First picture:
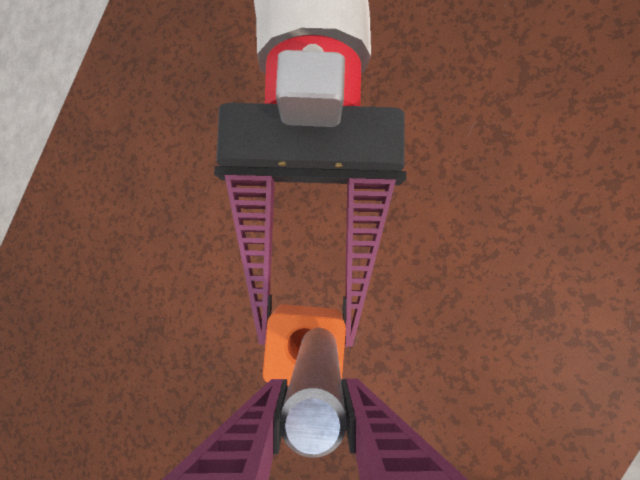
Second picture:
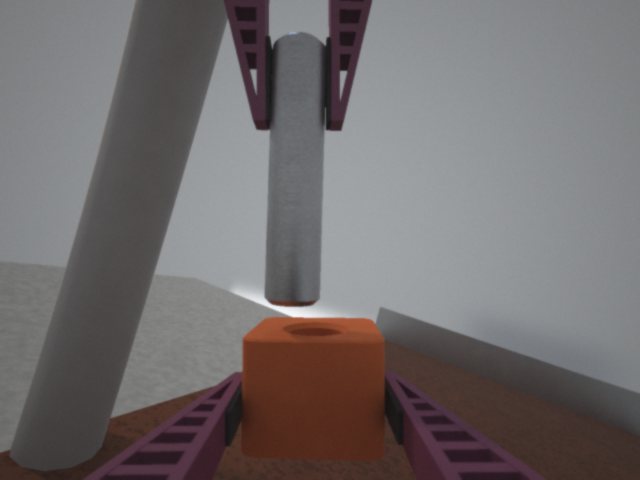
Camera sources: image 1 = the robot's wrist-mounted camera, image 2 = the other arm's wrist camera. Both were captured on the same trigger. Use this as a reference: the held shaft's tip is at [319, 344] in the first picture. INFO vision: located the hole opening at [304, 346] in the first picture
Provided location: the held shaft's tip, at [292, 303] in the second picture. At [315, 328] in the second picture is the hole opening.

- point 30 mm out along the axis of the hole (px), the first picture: [302, 363]
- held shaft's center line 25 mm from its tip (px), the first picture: [318, 357]
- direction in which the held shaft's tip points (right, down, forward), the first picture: [0.02, 0.06, 1.00]
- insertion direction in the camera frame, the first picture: [-0.01, 0.04, 1.00]
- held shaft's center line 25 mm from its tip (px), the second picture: [294, 230]
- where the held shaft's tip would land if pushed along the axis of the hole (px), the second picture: [291, 330]
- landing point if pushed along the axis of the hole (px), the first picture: [319, 340]
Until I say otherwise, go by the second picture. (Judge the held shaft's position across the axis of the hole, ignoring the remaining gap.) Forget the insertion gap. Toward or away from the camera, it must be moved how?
Away from the camera
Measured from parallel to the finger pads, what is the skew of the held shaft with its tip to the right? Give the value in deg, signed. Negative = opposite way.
-2
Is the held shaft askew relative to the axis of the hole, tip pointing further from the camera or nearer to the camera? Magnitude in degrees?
1 degree further
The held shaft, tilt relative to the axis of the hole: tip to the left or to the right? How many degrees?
1 degree left
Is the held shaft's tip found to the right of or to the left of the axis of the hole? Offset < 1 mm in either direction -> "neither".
left
